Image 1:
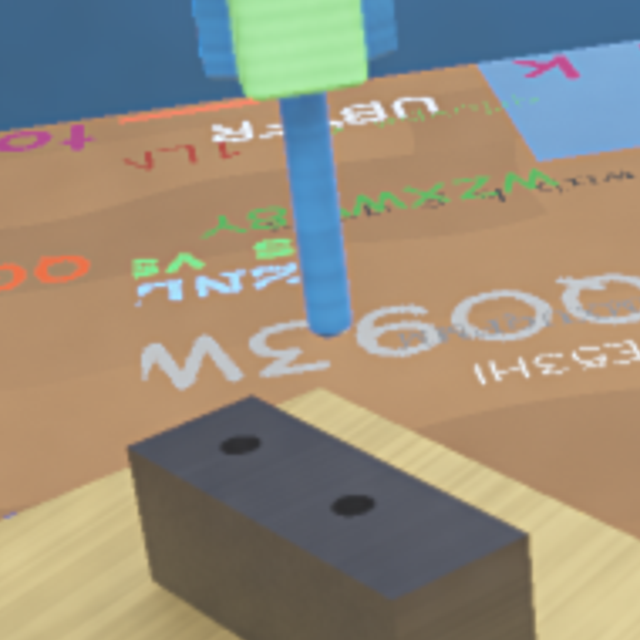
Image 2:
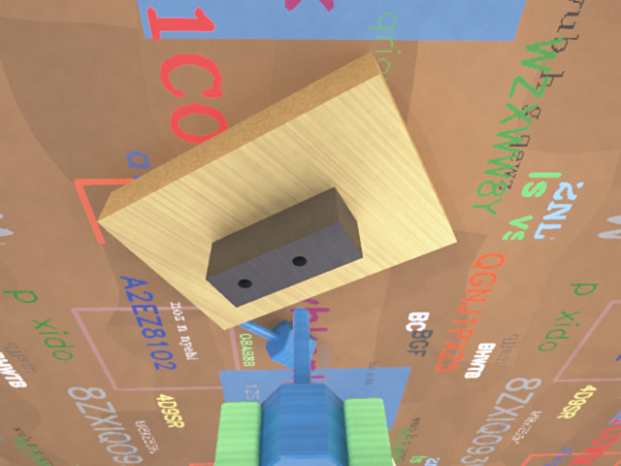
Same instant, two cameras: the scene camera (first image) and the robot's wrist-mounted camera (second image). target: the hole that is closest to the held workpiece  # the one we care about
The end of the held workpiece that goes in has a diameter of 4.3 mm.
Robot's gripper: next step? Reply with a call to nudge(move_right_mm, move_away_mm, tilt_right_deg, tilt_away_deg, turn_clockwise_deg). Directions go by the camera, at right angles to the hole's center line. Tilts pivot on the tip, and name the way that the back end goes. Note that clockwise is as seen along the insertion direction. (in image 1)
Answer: nudge(0.1, 0.1, 0, 0, 0)

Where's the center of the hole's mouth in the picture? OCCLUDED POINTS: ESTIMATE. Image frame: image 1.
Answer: [352, 505]

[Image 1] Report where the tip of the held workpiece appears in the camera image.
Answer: [331, 331]

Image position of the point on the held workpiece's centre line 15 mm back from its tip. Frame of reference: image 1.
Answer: [312, 179]

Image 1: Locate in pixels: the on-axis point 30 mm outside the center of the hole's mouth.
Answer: [318, 221]

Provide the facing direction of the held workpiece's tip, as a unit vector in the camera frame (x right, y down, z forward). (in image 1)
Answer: [0.10, 0.83, 0.55]

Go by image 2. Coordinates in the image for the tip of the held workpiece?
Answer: [300, 310]

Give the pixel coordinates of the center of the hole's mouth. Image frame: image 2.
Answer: [299, 261]

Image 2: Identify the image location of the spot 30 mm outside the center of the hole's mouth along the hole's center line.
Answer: [301, 344]

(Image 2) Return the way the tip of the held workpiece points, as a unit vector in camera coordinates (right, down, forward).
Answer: [-0.03, -0.67, 0.74]

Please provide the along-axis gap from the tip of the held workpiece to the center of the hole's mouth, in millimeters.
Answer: 19.0 mm

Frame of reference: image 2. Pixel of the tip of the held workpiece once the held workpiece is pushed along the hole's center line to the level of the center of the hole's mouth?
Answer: [299, 261]

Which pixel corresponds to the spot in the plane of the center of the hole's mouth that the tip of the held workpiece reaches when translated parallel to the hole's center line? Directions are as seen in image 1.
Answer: [352, 506]
